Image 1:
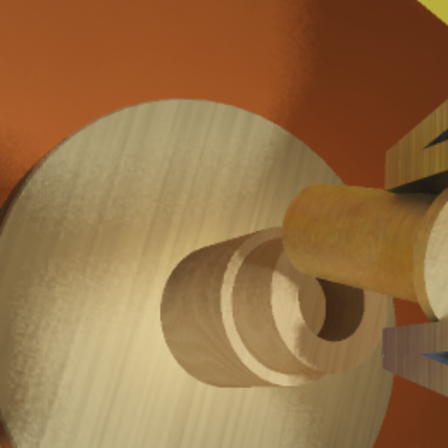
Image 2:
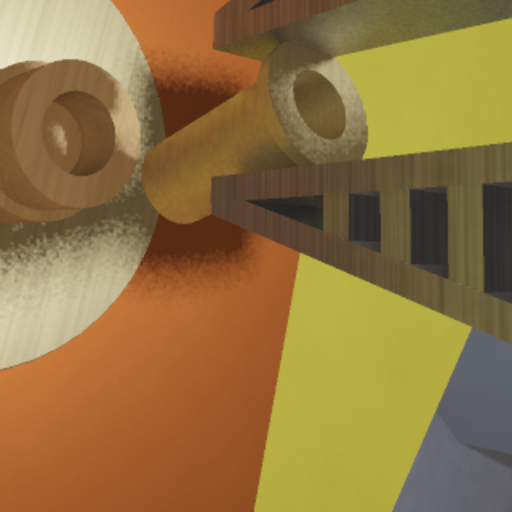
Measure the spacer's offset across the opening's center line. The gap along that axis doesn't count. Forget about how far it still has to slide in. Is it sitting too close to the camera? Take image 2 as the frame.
No

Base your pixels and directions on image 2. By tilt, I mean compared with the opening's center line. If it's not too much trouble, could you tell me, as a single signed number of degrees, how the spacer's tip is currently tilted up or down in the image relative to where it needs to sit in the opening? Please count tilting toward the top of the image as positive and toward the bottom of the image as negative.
-15°

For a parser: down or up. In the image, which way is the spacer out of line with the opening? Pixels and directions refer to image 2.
down

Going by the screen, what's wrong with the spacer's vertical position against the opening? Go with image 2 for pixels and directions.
It's low
